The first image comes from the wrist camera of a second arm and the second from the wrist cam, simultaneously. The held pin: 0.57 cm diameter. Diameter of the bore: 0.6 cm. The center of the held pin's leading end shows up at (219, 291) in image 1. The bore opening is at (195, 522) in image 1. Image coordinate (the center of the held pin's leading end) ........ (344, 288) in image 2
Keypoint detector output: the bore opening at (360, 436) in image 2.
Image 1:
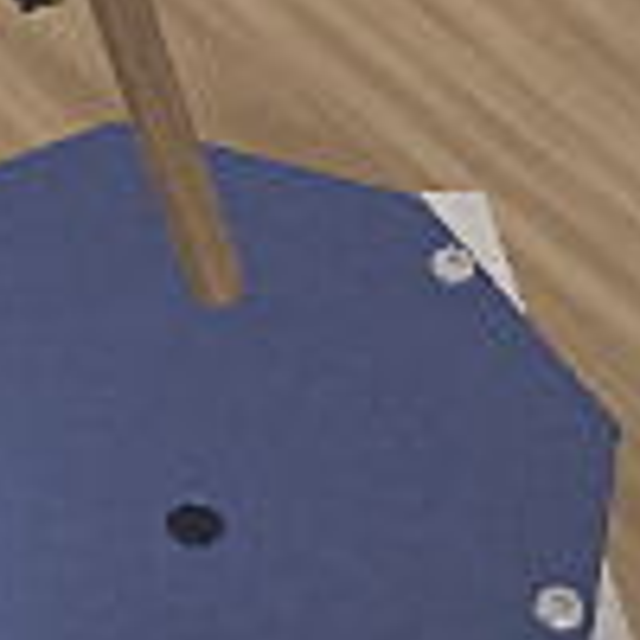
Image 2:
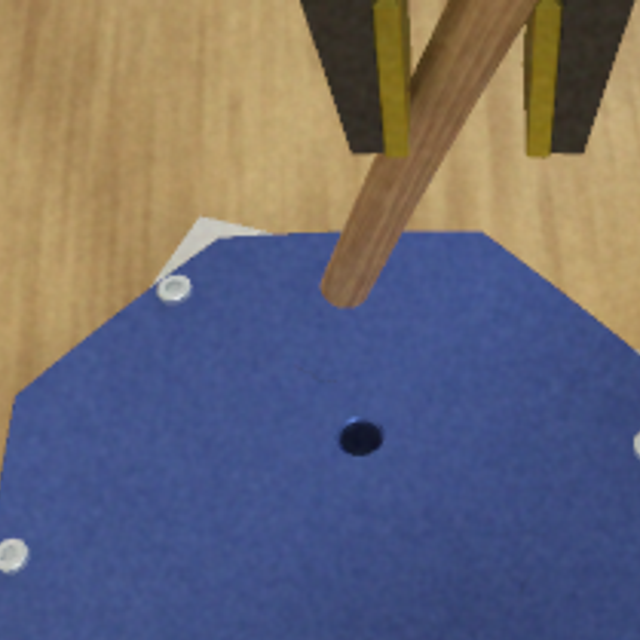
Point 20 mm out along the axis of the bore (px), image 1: (219, 417)
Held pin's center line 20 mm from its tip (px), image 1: (171, 151)
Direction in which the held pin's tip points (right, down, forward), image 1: [0.27, 0.71, 0.65]
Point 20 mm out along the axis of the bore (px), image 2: (348, 359)
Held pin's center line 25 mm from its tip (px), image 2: (387, 200)
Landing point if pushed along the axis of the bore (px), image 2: (368, 452)
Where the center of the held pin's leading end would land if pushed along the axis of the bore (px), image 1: (173, 508)
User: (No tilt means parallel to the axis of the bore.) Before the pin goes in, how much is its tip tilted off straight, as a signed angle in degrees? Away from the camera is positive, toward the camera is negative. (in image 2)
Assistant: +18°
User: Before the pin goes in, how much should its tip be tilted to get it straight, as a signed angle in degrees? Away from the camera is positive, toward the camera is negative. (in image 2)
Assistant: -18°
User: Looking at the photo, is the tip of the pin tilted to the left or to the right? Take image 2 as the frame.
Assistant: To the left.
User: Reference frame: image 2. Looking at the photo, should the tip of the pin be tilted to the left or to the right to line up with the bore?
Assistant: To the right.
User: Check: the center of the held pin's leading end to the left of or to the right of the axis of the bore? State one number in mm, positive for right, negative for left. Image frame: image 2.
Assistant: 0.8
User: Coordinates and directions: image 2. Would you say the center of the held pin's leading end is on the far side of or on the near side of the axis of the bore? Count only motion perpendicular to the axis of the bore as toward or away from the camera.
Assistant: Near side
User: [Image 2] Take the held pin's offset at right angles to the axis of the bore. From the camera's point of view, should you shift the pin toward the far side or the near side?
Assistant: The far side
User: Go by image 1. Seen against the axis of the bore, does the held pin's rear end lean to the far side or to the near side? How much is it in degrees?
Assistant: 1 deg to the far side
